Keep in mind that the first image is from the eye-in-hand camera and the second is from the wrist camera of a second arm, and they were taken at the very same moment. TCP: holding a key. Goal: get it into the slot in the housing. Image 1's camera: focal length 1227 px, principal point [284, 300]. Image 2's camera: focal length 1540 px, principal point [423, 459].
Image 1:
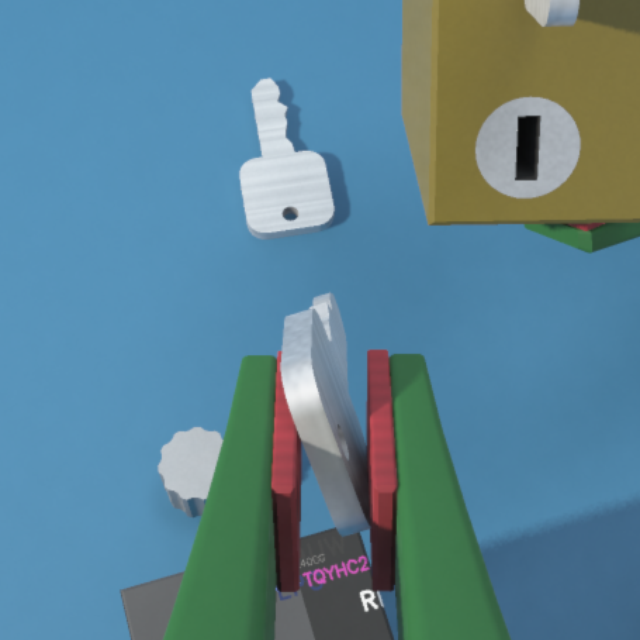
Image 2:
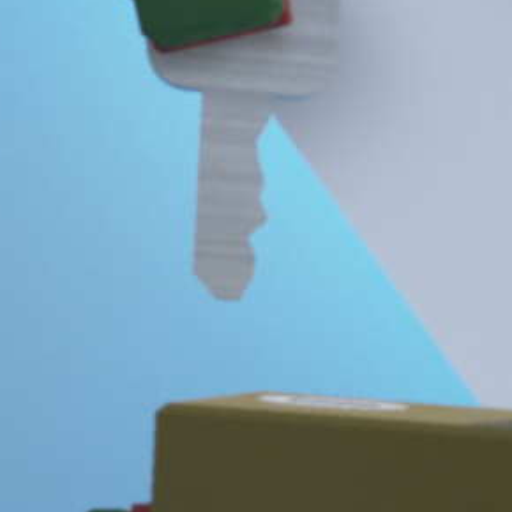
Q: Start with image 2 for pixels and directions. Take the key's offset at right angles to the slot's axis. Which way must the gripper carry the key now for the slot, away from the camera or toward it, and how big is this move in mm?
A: Toward the camera, 31.7 mm.
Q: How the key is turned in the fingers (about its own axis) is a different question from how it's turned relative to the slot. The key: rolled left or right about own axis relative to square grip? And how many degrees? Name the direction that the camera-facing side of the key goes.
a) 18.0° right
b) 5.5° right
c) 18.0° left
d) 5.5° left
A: a
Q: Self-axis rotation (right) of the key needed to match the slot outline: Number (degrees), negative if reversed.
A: -18.0
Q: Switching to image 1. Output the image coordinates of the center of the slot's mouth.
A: [527, 148]
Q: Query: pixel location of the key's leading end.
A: [328, 304]
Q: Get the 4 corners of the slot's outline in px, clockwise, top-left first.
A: [517, 116], [540, 115], [537, 180], [514, 180]
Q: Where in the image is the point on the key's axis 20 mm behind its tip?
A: [328, 366]
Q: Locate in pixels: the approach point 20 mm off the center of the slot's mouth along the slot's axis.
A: [552, 190]
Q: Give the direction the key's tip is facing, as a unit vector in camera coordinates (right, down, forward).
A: [0.03, -0.37, 0.93]
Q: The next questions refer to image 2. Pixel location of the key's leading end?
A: [227, 300]
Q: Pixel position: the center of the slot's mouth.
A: [333, 403]
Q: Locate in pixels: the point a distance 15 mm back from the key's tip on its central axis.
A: [235, 168]
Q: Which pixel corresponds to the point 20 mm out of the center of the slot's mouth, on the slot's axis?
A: [346, 191]
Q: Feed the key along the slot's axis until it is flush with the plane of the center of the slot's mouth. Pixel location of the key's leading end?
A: [223, 381]
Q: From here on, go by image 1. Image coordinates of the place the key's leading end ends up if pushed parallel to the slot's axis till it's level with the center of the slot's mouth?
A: [328, 280]
